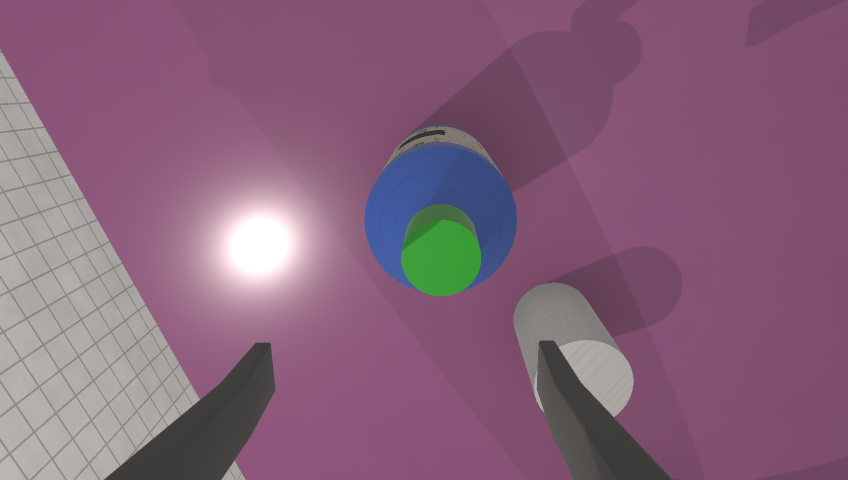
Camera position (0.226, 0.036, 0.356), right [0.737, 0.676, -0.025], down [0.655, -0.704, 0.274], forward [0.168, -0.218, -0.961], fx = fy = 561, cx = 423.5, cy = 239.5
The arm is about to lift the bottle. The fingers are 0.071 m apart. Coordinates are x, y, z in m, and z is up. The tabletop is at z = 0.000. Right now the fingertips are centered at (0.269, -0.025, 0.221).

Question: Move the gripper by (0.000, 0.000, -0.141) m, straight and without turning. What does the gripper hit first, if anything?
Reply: The bottle
